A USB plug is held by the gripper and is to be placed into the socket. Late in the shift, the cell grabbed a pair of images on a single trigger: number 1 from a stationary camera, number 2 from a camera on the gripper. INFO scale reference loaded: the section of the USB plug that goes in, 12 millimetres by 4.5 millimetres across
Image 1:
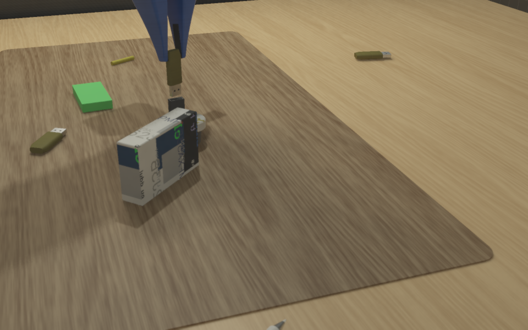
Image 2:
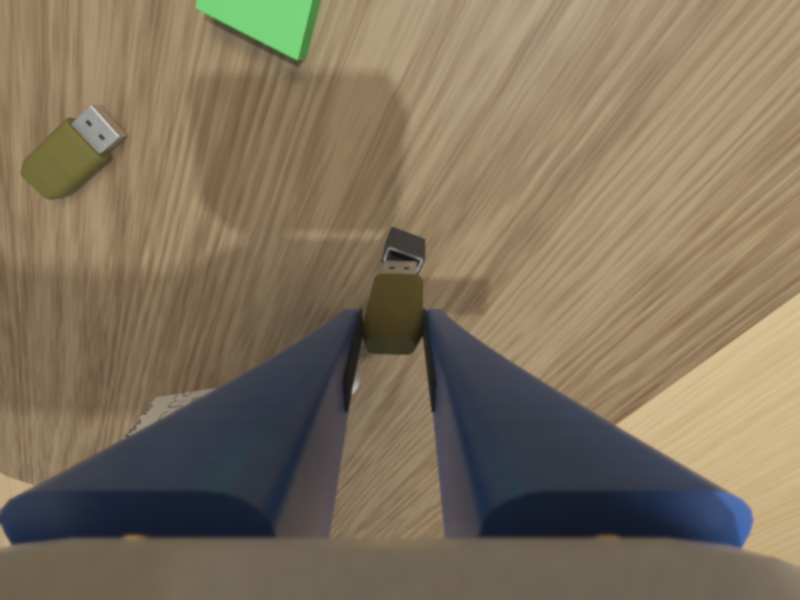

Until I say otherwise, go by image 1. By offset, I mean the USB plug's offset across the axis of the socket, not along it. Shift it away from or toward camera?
Away
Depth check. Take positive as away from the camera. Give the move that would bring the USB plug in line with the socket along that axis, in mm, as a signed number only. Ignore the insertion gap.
+1
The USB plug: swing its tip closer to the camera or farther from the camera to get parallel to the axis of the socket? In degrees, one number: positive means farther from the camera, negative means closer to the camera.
+1
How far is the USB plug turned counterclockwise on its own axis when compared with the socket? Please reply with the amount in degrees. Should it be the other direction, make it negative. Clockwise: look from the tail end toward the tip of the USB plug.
+21
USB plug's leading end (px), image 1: (175, 95)
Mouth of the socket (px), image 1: (176, 98)
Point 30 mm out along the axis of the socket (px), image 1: (174, 70)
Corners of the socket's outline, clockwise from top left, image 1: (169, 99), (181, 97), (182, 98), (171, 100)
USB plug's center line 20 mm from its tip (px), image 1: (174, 76)
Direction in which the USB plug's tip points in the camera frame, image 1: [0.00, 0.90, 0.43]
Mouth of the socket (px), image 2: (403, 260)
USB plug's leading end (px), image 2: (400, 266)
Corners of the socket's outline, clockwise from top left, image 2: (389, 248), (421, 260), (416, 271), (384, 260)
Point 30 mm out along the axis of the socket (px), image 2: (397, 303)
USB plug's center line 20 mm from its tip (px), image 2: (396, 294)
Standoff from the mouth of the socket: 4 mm
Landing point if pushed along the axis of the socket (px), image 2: (401, 261)
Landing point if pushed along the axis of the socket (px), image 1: (175, 99)
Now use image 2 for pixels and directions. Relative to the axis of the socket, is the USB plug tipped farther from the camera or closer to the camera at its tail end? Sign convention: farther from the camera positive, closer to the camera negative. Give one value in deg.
-1
